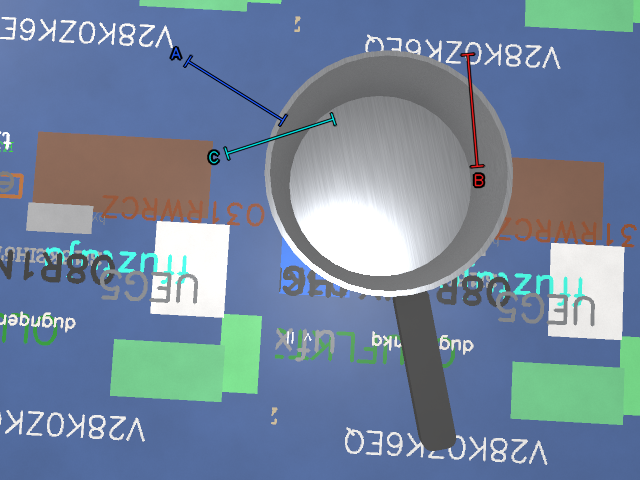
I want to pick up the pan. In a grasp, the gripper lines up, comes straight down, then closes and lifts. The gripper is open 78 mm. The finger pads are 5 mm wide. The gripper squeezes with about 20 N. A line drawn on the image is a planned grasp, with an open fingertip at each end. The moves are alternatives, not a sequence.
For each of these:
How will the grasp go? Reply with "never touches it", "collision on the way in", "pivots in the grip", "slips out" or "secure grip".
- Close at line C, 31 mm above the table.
pivots in the grip
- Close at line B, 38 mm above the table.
pivots in the grip
